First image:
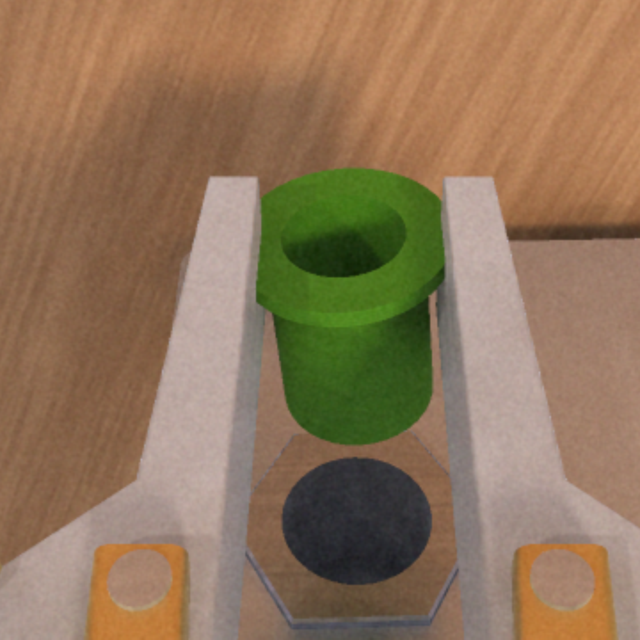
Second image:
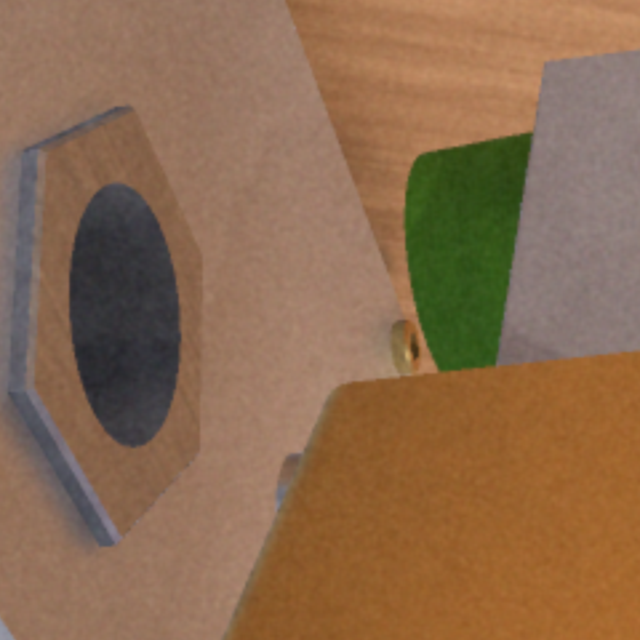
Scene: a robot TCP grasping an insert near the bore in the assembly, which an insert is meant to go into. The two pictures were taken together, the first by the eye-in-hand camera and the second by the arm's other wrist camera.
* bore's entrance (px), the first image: [356, 517]
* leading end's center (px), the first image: [358, 385]
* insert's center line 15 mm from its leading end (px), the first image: [349, 293]
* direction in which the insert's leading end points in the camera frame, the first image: [0.07, 0.83, 0.55]
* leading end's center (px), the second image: [445, 270]
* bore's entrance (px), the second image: [128, 313]
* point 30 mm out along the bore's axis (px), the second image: [517, 261]
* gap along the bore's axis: 24 mm
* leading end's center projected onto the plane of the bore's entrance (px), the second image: [130, 312]
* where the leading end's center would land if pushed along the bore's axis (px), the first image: [358, 515]
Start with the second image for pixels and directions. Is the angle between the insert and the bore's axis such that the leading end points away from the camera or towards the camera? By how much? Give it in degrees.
away, 3.1°
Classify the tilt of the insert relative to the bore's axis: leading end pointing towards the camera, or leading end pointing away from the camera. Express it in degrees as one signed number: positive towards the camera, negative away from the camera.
-3.1
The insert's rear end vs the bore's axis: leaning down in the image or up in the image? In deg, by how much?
up, 2.9°
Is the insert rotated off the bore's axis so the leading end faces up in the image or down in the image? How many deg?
down, 2.9°
